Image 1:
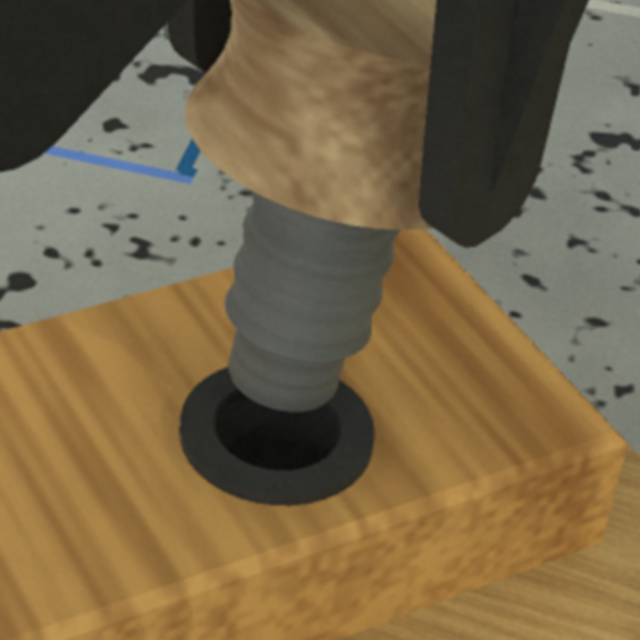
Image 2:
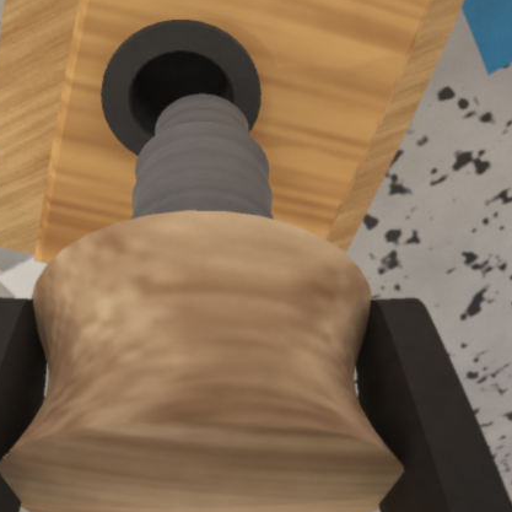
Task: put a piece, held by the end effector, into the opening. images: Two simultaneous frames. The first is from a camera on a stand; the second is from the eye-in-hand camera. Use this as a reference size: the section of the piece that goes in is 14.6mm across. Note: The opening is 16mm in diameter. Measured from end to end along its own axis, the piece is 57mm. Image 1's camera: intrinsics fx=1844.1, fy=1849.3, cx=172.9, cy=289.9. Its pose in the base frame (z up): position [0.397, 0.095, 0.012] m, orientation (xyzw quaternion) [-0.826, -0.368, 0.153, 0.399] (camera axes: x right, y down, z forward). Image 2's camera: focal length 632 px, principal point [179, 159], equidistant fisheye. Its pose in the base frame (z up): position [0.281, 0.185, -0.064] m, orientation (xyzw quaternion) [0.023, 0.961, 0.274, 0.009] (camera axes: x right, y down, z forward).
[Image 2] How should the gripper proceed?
Tilt the piece's back end 9° toward the camera, pivoting on its tip. Shift the piece 3.2 mm left and 3.5 mm toward the camera. Then push it straight in.
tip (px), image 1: [281, 377]
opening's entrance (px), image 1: [277, 424]
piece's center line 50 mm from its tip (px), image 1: [372, 37]
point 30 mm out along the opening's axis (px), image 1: [296, 242]
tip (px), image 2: [202, 130]
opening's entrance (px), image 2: [181, 99]
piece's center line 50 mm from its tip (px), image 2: [201, 437]
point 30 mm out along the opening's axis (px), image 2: [180, 213]
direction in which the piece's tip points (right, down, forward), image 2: [0.03, -0.66, 0.75]
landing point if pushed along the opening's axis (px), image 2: [201, 118]
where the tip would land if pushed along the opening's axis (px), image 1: [279, 400]
